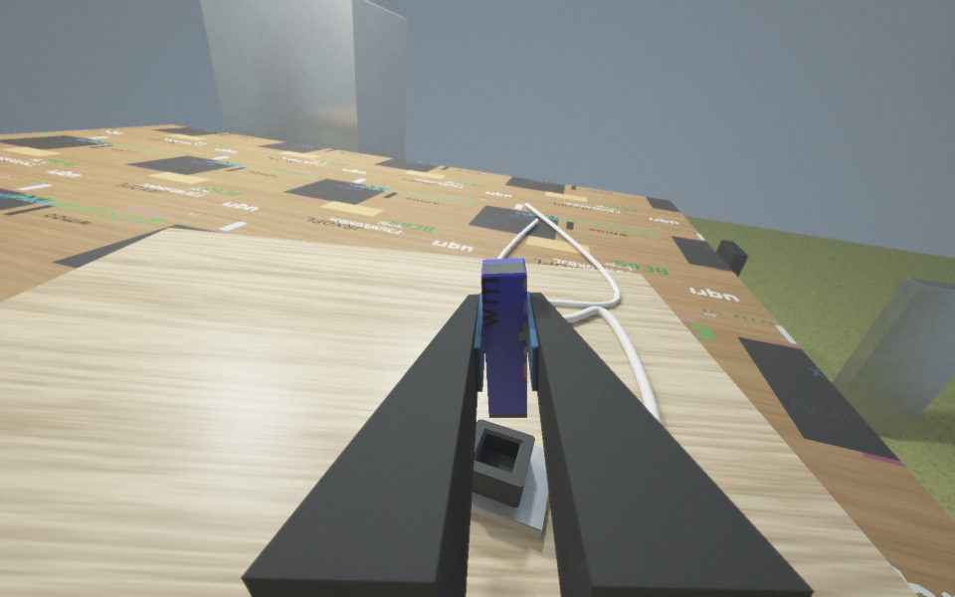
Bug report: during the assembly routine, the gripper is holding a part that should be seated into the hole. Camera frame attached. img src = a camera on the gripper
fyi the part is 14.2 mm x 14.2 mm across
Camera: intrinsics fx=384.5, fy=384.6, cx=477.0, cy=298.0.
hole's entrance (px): (498, 450)
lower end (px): (507, 405)
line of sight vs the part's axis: 48 degrees
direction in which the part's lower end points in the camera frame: [0.06, 0.90, 0.44]
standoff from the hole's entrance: 24.6 mm
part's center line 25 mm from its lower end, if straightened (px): (517, 354)
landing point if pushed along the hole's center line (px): (499, 449)
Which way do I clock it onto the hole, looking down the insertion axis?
Clockwise
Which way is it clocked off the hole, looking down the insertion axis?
Counterclockwise
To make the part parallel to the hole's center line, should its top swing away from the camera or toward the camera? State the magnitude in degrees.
toward, 1 degree
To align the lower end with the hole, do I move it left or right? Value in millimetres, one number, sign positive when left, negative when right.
0.2
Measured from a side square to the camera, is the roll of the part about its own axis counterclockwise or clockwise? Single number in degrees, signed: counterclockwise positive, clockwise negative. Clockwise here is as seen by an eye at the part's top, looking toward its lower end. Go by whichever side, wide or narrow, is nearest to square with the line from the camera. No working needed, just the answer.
0
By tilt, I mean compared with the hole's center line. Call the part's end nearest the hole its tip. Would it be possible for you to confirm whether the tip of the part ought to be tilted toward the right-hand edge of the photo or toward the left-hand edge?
It ought to be tilted toward the left-hand edge.
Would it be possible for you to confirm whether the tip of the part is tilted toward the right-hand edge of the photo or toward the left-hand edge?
It is tilted toward the right-hand edge.
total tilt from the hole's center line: 9 degrees
